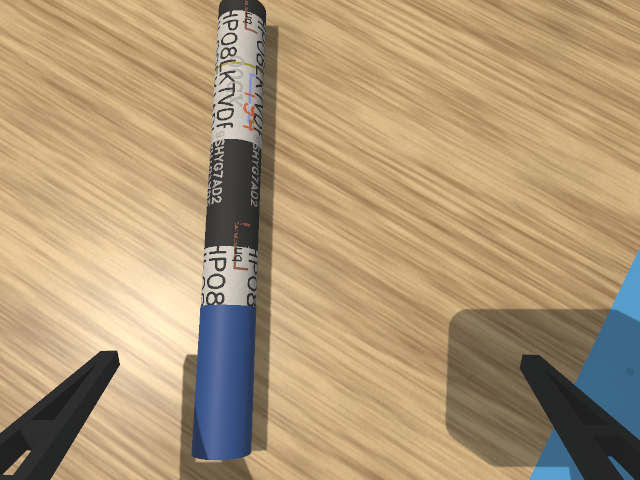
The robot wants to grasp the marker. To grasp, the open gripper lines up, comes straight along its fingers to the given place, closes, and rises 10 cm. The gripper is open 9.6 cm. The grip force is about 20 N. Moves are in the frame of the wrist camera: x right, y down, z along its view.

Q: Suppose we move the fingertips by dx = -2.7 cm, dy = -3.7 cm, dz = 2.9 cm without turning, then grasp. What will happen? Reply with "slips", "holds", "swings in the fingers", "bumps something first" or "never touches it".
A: holds

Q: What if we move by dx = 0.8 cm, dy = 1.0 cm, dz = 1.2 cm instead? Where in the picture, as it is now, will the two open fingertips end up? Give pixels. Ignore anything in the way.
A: (168, 383) and (532, 386)

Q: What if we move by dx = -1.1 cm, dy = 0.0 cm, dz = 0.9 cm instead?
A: (91, 349) and (465, 352)

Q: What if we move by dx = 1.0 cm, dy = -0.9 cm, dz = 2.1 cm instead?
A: (185, 307) and (524, 310)

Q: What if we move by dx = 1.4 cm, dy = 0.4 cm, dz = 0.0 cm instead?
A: (178, 375) and (580, 379)

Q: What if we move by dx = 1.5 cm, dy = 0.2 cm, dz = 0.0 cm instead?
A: (180, 364) and (582, 367)

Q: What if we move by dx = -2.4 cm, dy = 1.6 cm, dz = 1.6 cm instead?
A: (55, 400) and (406, 404)
